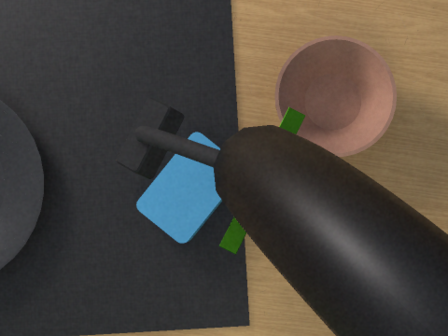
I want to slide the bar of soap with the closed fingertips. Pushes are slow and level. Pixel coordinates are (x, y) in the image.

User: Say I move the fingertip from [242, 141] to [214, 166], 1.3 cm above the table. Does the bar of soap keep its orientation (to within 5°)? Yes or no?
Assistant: Yes
